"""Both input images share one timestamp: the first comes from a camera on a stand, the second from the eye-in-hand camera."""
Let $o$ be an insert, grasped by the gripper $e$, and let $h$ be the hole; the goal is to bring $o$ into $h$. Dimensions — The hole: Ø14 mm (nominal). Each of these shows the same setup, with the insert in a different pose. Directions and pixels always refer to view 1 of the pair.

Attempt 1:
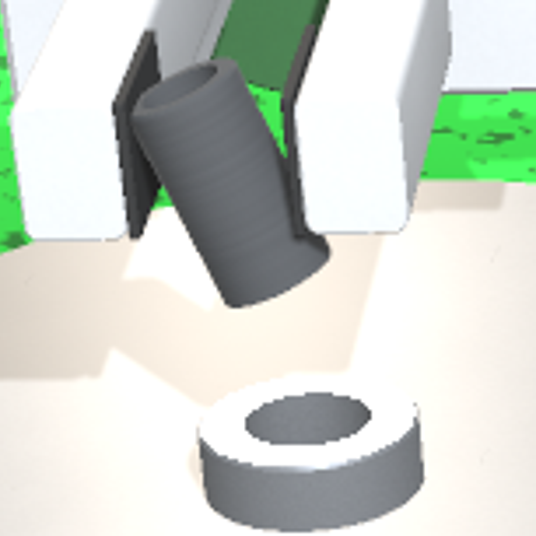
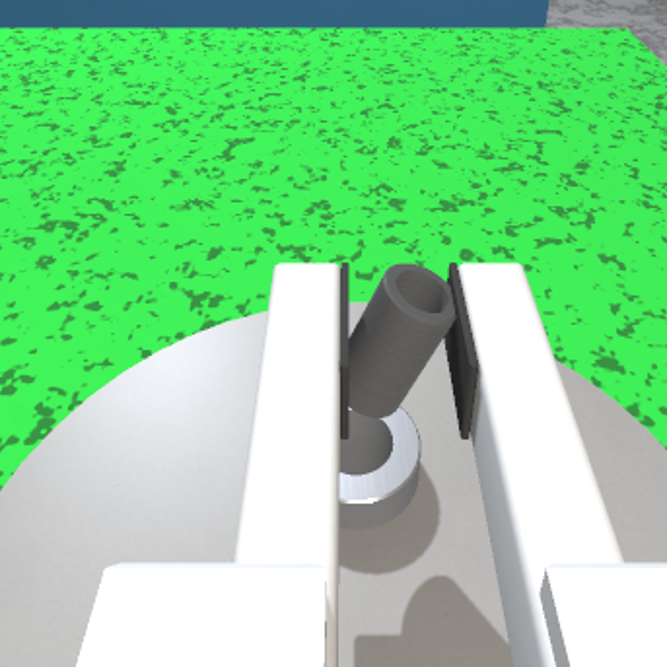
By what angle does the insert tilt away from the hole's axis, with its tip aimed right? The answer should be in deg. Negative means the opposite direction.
21
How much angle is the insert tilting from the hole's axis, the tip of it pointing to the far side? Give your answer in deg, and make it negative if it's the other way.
-5
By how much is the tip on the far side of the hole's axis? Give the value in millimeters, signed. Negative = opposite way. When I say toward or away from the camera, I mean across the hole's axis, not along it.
1.6
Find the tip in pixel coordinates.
(277, 276)
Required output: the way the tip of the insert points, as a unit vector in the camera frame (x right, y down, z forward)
[0.40, 0.79, 0.47]
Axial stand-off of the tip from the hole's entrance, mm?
16.2 mm

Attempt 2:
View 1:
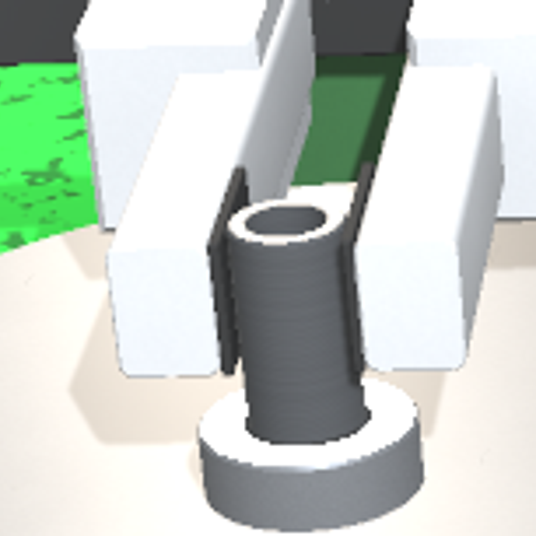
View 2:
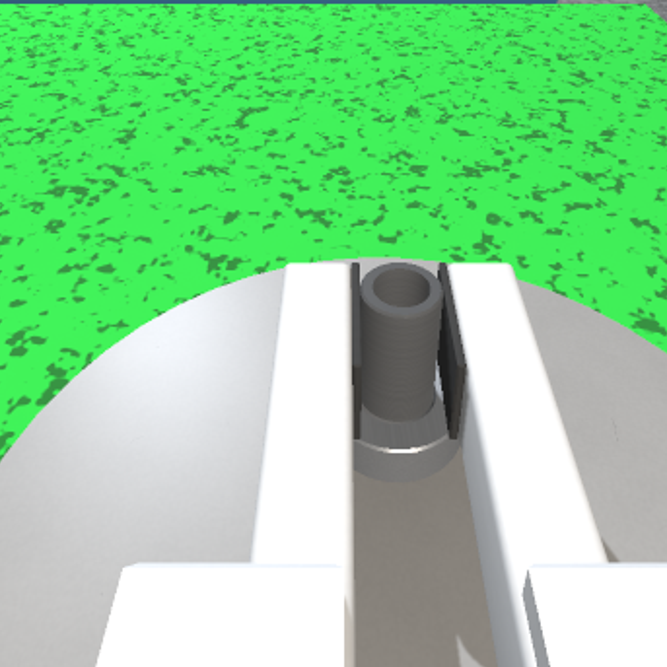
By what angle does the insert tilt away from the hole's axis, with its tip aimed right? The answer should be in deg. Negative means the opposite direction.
0
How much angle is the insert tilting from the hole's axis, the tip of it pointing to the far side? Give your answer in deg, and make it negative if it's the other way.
0
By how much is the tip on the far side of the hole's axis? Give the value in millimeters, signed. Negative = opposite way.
0.2
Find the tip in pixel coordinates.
(307, 417)
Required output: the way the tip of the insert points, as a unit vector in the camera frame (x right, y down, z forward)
[0.05, 0.84, 0.54]
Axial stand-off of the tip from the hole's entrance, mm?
0.2 mm

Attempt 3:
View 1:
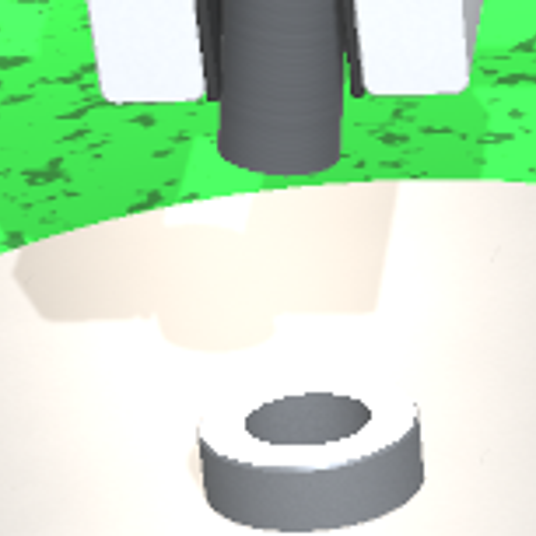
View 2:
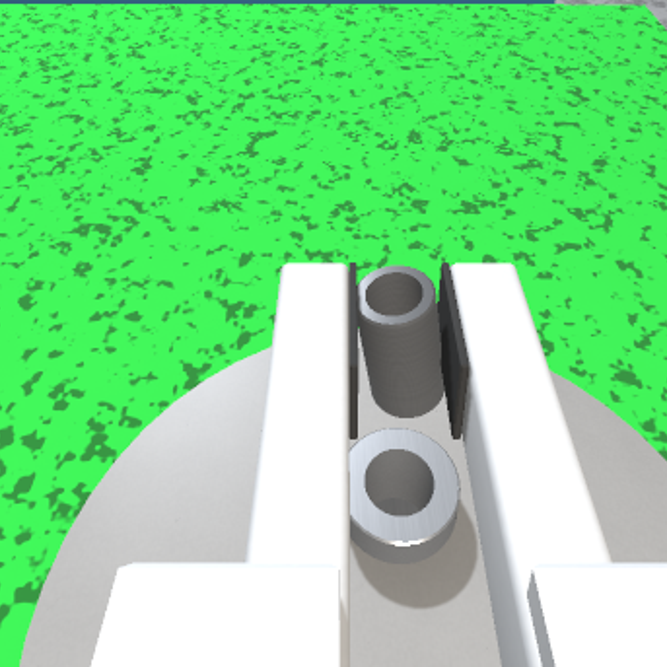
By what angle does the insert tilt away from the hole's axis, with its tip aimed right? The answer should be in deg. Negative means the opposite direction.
-8
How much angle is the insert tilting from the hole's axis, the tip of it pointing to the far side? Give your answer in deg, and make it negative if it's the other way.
1
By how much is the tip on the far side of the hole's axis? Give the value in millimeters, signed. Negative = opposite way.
0.1
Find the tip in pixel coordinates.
(278, 151)
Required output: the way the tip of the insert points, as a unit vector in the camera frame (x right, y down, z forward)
[-0.10, 0.83, 0.54]
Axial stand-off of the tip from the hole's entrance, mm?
30.8 mm

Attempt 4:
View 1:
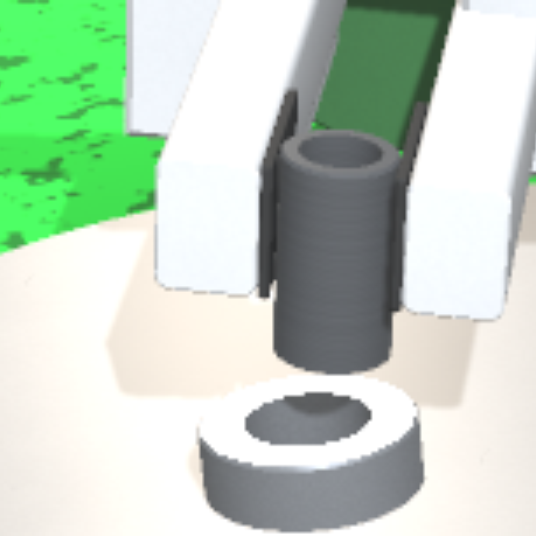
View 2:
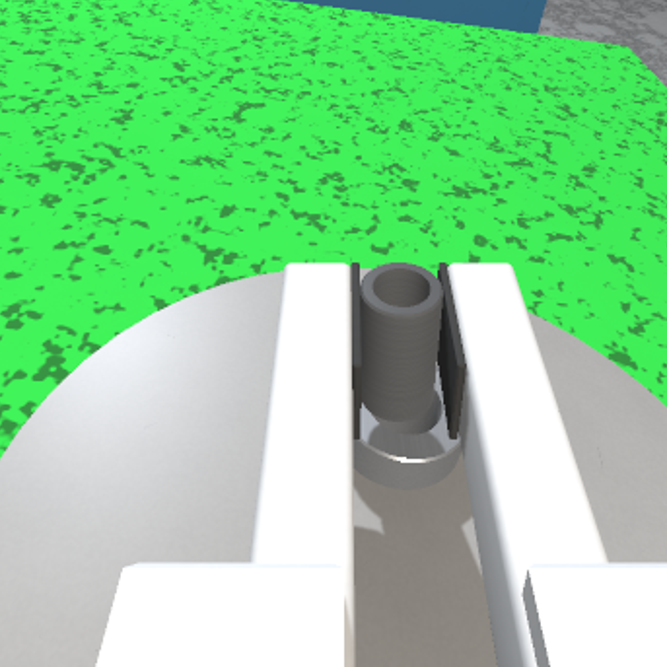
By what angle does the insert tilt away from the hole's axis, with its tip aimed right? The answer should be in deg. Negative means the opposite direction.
-8
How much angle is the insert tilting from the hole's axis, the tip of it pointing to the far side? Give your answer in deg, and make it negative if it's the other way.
2
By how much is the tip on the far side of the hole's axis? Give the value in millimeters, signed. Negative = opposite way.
3.0
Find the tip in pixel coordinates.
(331, 348)
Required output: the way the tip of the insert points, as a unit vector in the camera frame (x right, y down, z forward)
[-0.09, 0.83, 0.55]
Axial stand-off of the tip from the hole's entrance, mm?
6.7 mm

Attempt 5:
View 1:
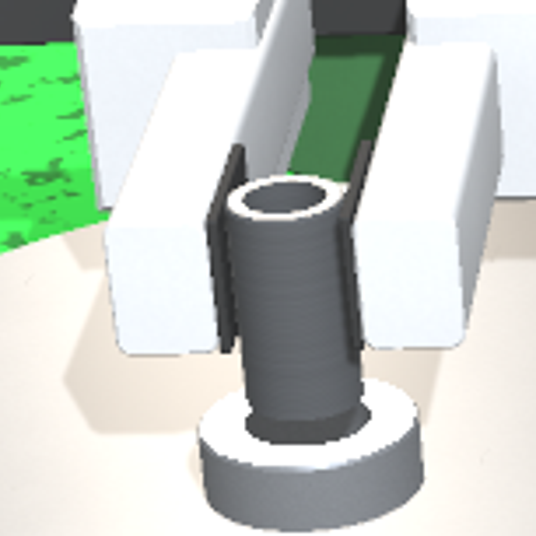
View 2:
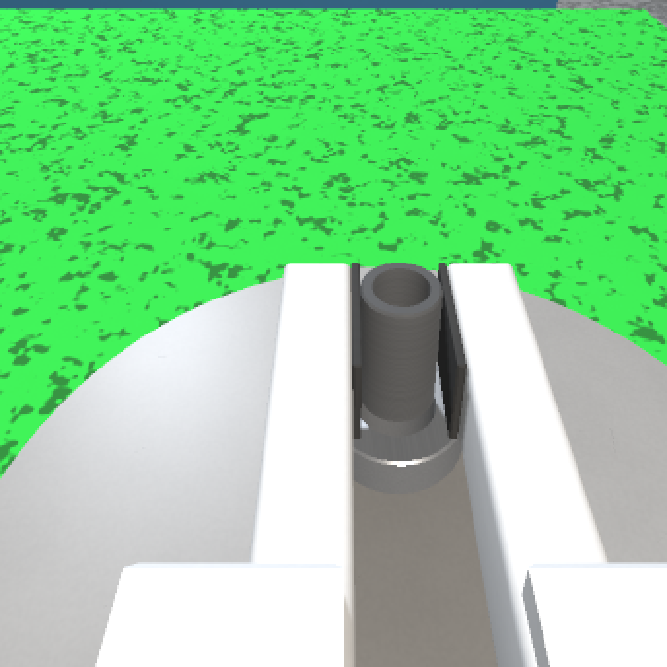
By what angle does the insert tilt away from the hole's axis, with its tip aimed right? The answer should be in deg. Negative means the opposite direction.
0
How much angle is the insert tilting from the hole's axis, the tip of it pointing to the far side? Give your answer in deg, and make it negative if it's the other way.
0
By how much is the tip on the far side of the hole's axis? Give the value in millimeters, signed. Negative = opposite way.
0.0
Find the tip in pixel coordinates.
(305, 395)
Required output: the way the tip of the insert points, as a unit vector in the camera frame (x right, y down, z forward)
[0.04, 0.84, 0.54]
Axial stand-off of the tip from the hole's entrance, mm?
2.9 mm
